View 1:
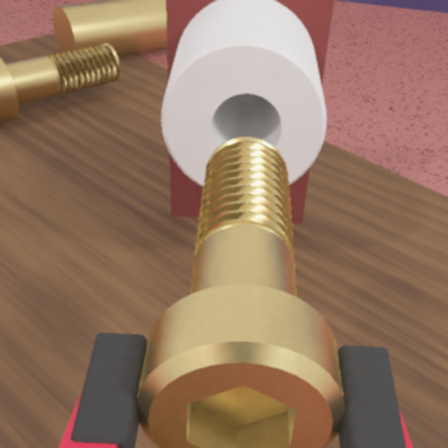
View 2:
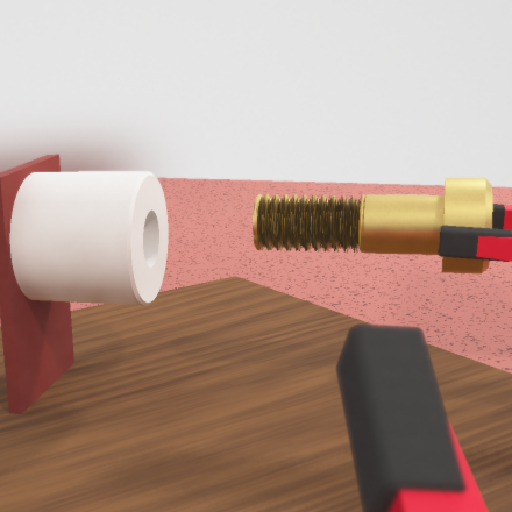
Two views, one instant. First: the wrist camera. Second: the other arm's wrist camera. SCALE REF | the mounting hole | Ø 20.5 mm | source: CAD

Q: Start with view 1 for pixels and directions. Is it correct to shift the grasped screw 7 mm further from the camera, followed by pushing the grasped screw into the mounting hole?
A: Yes. It's already straight, so go ahead.
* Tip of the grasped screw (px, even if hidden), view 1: (246, 173)
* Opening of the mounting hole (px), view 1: (246, 128)
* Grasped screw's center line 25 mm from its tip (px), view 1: (245, 233)
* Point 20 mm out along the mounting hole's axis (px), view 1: (245, 161)
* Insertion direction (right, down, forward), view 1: [0.01, -0.67, 0.74]
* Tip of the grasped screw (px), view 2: (257, 222)
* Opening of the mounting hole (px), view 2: (151, 238)
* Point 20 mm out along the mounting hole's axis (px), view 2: (205, 239)
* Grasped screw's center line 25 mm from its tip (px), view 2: (331, 223)
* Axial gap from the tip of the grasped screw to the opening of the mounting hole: 38 mm
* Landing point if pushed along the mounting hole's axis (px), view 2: (150, 220)
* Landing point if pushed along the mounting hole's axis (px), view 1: (248, 106)
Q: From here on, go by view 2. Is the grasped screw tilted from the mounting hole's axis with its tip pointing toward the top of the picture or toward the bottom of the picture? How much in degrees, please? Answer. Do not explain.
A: 0°
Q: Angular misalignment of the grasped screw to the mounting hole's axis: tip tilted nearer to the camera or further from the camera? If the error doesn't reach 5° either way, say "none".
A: none
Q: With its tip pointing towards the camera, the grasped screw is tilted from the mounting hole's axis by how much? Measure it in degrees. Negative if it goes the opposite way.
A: 0
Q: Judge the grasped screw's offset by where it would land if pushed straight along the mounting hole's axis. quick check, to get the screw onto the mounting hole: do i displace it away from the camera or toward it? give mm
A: away from the camera, 1 mm
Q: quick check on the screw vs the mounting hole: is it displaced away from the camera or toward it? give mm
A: toward the camera, 1 mm
